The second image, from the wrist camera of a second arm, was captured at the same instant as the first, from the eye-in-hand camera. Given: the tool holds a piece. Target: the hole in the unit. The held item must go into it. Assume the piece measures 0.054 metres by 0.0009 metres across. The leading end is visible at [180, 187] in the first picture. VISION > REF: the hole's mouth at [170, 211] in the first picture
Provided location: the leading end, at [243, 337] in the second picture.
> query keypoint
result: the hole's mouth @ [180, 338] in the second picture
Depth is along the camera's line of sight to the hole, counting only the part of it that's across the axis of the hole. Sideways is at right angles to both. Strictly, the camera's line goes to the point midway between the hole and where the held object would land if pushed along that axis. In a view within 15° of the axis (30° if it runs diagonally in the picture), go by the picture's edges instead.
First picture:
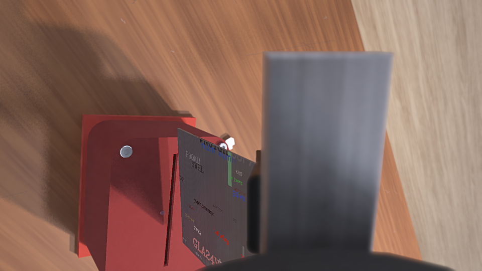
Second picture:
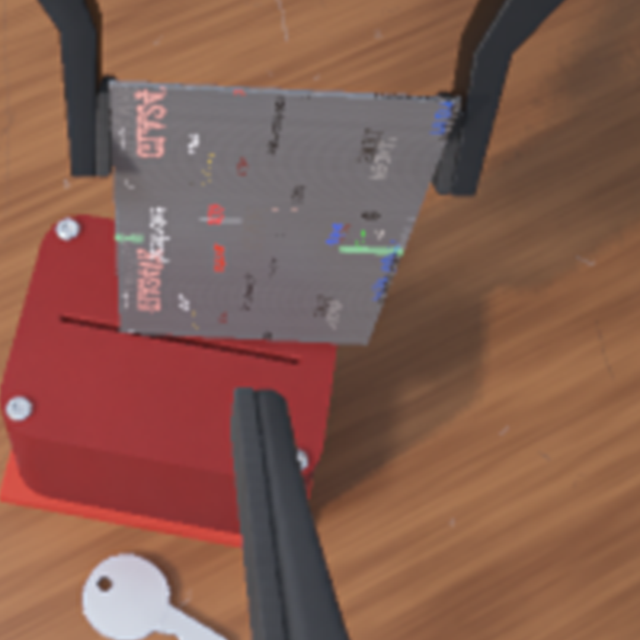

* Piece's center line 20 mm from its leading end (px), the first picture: [202, 204]
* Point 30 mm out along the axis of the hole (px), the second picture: [183, 273]
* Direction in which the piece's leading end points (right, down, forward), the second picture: [-0.02, 0.45, 0.89]
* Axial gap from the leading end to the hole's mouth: 7.2 mm
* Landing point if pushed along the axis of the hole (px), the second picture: [241, 351]
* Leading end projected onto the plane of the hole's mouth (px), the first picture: [173, 182]
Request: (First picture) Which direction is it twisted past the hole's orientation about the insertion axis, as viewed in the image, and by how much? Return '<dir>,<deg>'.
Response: counterclockwise,8
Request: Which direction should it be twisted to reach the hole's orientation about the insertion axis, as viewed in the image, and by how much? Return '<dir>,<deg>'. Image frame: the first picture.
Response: clockwise,8
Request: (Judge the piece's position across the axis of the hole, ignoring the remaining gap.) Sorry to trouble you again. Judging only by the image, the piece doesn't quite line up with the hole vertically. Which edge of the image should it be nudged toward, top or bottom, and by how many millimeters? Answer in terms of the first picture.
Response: Bottom, 10.8 mm
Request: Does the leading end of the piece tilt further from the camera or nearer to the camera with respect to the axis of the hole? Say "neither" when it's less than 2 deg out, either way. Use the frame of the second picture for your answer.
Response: neither
